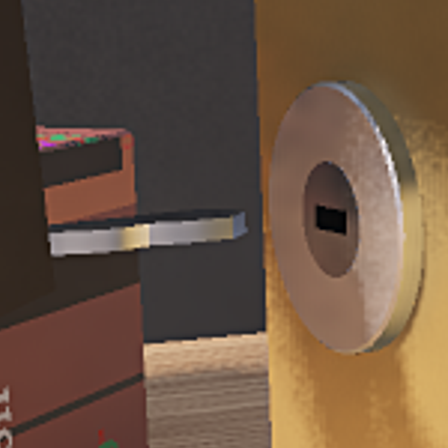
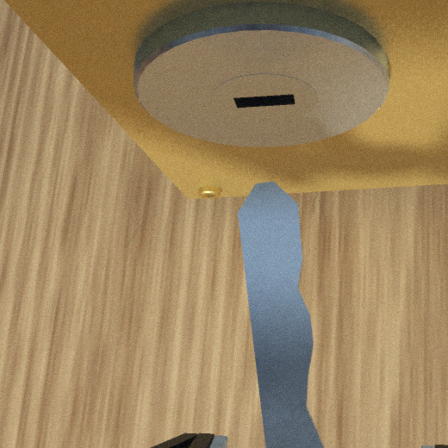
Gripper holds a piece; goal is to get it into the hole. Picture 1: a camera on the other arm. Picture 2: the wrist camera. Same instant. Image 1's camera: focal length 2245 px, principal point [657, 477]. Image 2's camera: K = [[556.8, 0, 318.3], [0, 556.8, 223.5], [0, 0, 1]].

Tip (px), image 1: [240, 220]
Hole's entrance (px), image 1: [330, 219]
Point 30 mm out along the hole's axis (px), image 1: [68, 243]
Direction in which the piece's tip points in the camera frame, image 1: [0.73, -0.17, 0.66]
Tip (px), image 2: [265, 185]
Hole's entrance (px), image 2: [264, 100]
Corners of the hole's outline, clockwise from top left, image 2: [233, 97], [293, 93], [295, 103], [237, 107]
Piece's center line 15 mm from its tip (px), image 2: [283, 318]
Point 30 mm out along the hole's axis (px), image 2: [272, 361]
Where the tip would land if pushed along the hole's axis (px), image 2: [263, 98]
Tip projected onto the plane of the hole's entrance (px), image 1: [330, 213]

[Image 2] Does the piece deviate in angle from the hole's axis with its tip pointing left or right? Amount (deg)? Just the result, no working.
6 deg left

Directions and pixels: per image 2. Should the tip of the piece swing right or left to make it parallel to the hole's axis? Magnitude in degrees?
6 deg right

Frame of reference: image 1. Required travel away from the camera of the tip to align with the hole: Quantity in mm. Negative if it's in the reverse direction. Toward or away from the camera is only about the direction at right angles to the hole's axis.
0
